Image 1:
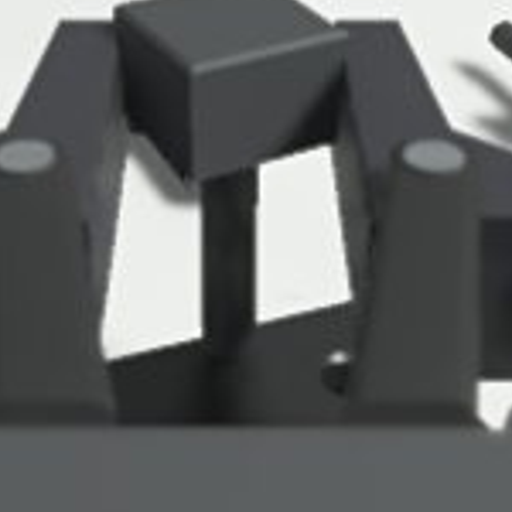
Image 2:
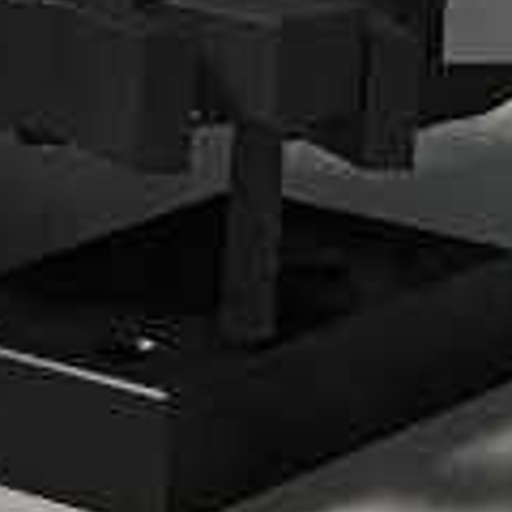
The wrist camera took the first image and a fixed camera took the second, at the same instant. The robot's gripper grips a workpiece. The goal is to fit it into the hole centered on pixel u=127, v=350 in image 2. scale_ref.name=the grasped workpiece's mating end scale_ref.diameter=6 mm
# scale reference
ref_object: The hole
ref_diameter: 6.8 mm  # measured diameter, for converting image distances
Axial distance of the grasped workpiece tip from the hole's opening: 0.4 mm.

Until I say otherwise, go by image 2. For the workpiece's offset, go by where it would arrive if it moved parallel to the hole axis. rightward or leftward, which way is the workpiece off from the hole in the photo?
rightward
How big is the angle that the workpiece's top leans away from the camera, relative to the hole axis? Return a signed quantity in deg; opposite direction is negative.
+4
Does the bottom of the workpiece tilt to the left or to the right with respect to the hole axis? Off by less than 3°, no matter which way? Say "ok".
left
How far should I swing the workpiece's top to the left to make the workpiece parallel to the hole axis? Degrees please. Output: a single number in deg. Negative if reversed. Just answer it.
+4
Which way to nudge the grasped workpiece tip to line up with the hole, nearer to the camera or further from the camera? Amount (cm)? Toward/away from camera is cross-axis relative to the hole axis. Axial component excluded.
nearer, 0.2 cm
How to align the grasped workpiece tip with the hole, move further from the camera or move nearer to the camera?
nearer
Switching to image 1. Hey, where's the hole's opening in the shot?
[352, 376]
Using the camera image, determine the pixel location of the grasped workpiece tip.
[228, 348]
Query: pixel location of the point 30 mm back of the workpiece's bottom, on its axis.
[228, 98]
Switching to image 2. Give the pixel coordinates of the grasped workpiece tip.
[245, 340]
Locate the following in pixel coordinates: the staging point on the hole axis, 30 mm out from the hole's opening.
[125, 92]
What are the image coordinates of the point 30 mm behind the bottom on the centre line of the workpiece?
[262, 79]
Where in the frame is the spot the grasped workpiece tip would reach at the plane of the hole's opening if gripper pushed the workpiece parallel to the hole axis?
[245, 343]
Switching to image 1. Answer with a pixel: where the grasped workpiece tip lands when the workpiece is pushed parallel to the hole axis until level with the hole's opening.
[228, 350]
